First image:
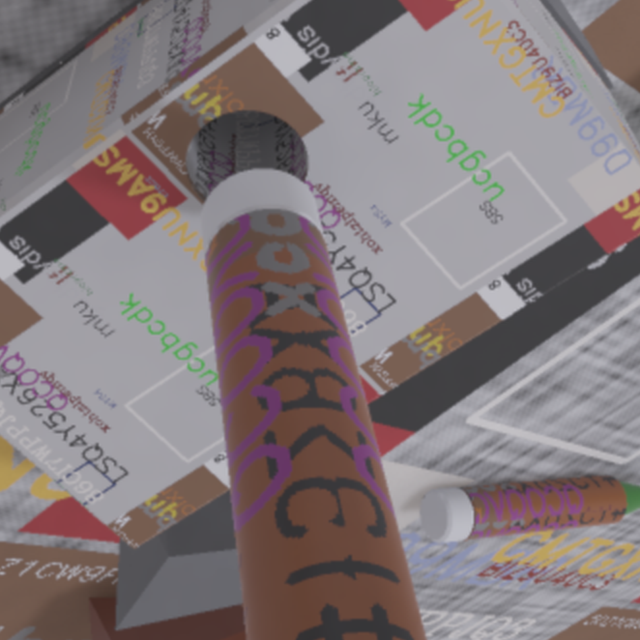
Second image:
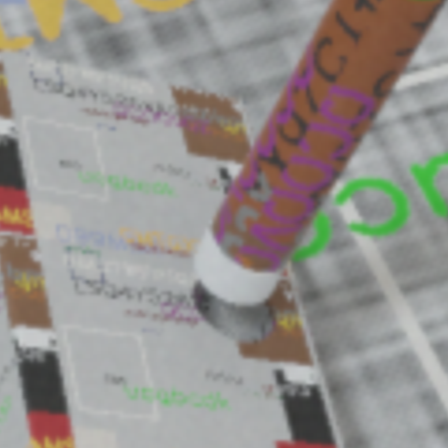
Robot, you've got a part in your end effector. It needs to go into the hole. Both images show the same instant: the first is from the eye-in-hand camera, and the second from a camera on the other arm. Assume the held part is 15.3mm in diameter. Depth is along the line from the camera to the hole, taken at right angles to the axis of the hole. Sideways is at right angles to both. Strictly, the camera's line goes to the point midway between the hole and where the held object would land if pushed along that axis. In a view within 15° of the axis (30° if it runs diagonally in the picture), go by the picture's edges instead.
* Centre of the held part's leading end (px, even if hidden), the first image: [258, 214]
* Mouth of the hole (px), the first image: [247, 164]
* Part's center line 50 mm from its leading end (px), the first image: [311, 508]
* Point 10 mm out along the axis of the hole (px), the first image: [247, 204]
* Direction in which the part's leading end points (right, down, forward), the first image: [-0.11, -0.46, 0.88]
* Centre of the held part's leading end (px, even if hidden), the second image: [232, 274]
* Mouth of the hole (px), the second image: [234, 306]
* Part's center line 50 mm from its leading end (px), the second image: [344, 78]
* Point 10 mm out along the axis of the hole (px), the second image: [257, 270]
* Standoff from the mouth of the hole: 7.1 mm
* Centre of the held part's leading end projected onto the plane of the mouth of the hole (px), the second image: [215, 299]
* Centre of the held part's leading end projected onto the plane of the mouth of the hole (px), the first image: [257, 185]
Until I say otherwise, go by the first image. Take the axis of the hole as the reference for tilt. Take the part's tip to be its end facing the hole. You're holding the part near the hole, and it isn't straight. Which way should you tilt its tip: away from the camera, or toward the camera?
away
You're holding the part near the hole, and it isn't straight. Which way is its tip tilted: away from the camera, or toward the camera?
toward
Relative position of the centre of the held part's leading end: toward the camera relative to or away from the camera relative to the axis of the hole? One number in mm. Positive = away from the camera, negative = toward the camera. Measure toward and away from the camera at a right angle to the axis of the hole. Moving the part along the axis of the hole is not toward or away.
3.4
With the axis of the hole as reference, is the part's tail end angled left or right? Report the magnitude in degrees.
Right, 5.3°
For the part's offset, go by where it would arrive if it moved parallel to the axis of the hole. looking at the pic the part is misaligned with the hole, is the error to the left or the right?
to the right
